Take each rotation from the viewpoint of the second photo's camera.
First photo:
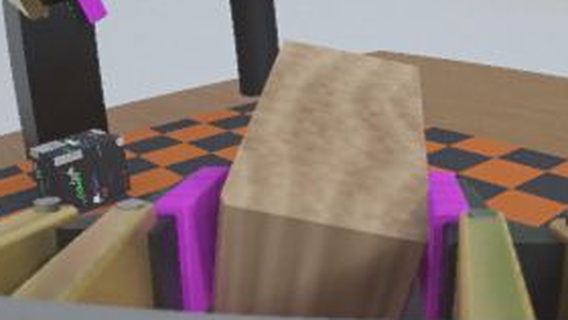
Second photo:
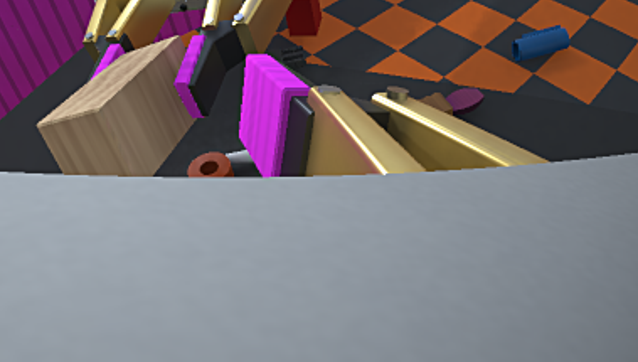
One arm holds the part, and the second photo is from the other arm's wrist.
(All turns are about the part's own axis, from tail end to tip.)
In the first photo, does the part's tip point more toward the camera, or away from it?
away
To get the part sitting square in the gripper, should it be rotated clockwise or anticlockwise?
clockwise
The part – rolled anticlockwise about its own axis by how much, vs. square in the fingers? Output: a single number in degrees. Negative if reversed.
12
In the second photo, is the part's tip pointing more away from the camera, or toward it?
toward
